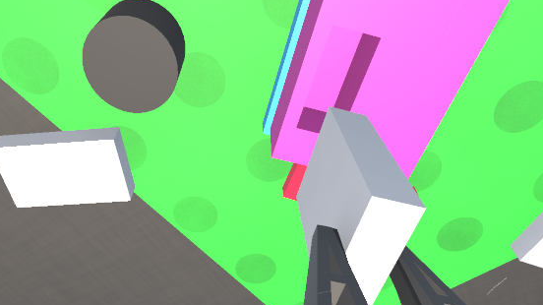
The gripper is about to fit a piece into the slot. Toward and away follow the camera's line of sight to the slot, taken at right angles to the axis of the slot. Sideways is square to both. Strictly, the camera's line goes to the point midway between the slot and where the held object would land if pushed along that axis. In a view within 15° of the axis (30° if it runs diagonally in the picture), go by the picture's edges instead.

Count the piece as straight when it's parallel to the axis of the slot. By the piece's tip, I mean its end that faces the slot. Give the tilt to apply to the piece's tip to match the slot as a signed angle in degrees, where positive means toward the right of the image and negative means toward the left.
+3.0°

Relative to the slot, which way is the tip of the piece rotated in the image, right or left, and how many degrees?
Left, 3.0 degrees

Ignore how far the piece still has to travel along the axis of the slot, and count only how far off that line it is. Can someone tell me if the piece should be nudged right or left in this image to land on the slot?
It should be nudged right.

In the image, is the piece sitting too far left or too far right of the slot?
Left

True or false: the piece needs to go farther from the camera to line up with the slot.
False

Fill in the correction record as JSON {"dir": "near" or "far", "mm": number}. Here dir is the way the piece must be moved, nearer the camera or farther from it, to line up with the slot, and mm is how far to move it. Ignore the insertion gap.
{"dir": "near", "mm": 13.7}

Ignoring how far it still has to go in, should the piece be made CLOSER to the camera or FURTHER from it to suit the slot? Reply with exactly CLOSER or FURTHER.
CLOSER

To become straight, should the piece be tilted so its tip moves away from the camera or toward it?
It should be tilted so its tip moves toward the camera.

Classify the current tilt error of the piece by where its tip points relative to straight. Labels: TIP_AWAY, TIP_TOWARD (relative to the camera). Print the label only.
TIP_AWAY
